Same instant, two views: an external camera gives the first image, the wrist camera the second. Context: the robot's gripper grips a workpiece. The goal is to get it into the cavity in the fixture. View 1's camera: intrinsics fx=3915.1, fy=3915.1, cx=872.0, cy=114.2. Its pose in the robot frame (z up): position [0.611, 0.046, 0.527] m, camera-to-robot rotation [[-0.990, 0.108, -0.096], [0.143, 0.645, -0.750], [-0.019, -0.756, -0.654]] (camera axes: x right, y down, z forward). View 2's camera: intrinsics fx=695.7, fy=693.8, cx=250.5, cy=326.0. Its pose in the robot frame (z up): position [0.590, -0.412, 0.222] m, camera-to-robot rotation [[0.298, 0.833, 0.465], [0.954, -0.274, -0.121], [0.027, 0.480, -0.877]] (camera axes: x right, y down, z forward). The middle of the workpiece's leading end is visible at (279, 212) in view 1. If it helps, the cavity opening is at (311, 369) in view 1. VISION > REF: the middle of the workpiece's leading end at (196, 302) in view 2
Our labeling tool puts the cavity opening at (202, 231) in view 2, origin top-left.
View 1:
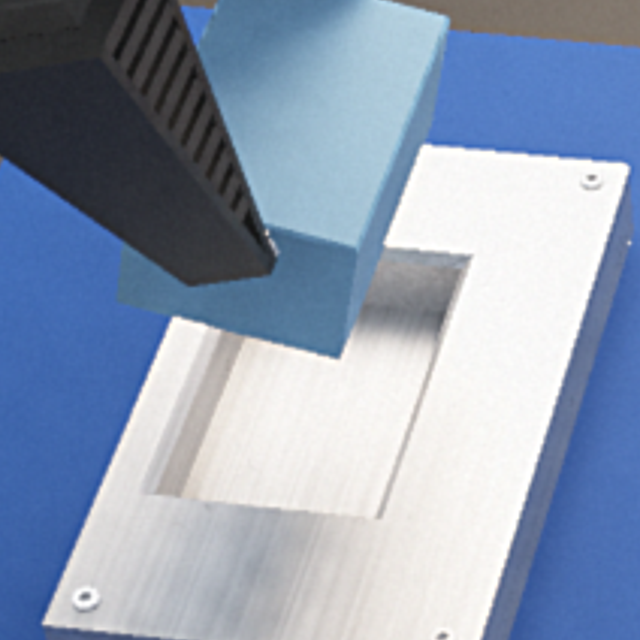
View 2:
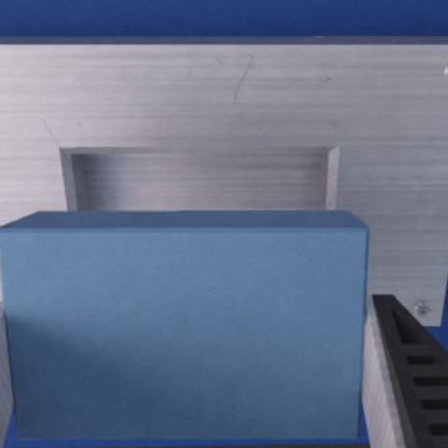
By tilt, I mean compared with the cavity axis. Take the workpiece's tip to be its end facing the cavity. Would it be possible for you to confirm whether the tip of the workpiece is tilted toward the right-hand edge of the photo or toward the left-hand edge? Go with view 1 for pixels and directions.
It is tilted toward the left-hand edge.
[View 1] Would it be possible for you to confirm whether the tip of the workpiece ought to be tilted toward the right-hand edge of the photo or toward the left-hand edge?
It ought to be tilted toward the right-hand edge.
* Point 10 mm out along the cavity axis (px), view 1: (304, 327)
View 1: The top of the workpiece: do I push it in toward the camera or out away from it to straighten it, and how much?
Out away from the camera, 3.5 degrees
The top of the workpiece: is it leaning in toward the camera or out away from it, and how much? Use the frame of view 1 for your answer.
In toward the camera, 3.5 degrees
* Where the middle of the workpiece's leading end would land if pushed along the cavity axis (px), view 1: (304, 368)
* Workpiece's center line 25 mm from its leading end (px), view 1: (295, 100)
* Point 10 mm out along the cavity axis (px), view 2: (201, 247)
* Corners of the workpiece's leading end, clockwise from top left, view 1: (225, 74), (426, 128), (336, 360), (120, 303)
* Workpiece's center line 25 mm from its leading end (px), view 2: (185, 338)
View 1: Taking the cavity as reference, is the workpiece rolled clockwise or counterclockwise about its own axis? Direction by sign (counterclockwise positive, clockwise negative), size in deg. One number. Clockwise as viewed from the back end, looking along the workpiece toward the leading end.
0.0
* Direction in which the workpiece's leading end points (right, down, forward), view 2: [0.00, -0.28, 0.96]
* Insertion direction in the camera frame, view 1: [0.02, 0.76, 0.65]
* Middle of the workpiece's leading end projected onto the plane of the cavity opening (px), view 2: (202, 236)
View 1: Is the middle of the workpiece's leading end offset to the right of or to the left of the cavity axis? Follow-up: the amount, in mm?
Left, 1.2 mm
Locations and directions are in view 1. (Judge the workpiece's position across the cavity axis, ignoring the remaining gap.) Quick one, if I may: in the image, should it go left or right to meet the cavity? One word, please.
right
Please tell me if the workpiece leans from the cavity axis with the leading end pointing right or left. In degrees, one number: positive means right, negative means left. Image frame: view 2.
+2.8
